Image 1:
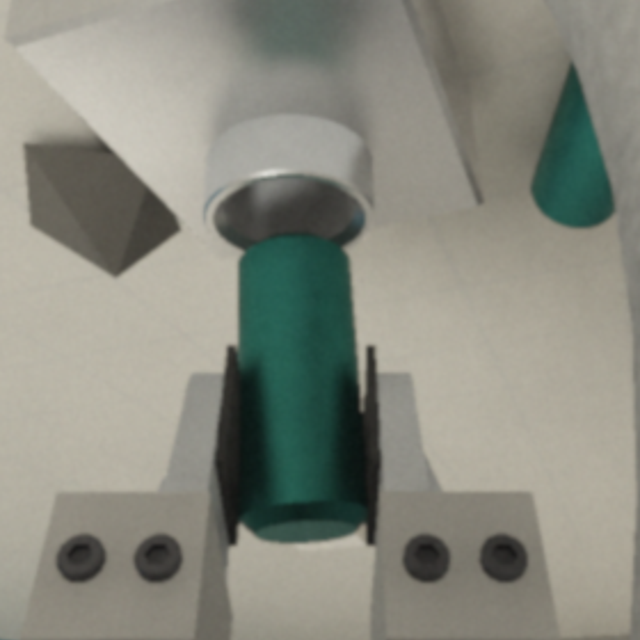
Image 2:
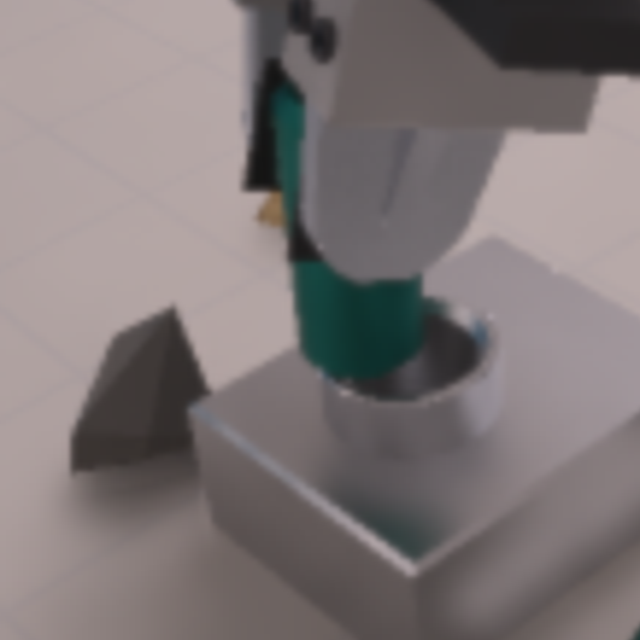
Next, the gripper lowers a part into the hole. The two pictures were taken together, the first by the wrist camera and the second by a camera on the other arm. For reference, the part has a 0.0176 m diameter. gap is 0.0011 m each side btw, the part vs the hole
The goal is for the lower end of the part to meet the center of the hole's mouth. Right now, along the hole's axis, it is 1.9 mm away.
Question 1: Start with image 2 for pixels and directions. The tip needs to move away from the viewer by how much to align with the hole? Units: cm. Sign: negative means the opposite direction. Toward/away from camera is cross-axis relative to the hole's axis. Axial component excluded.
0.2
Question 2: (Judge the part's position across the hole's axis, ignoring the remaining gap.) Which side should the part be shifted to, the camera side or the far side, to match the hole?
The far side, 2 mm.
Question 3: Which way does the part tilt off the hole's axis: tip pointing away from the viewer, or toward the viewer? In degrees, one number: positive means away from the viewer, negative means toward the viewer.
1.5
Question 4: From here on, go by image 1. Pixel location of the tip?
(293, 254)
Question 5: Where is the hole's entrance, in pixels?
(289, 221)
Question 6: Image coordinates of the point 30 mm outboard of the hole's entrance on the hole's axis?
(291, 412)
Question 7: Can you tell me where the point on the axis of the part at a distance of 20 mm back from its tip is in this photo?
(298, 373)
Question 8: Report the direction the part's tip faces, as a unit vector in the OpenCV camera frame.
[-0.06, -0.88, 0.48]
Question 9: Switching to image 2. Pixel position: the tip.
(362, 348)
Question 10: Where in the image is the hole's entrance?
(407, 344)
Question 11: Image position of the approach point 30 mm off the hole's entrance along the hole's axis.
(392, 164)
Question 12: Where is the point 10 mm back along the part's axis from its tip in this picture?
(357, 291)
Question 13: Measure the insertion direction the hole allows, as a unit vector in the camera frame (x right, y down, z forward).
[-0.02, 0.71, 0.70]
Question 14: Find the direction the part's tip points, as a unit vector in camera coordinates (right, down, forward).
[-0.04, 0.70, 0.72]
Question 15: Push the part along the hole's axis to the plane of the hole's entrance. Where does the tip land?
(364, 359)
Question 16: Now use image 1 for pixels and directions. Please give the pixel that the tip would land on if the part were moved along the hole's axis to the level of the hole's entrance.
(293, 243)
